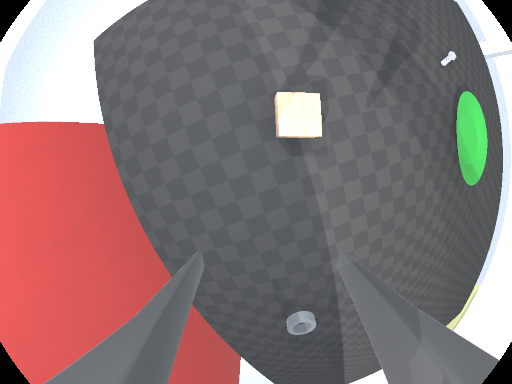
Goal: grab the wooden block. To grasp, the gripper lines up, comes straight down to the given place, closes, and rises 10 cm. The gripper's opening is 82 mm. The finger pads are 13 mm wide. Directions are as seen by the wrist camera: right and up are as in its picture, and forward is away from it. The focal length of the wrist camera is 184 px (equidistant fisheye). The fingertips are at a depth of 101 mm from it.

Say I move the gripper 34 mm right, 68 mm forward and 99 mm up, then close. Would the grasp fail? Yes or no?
No
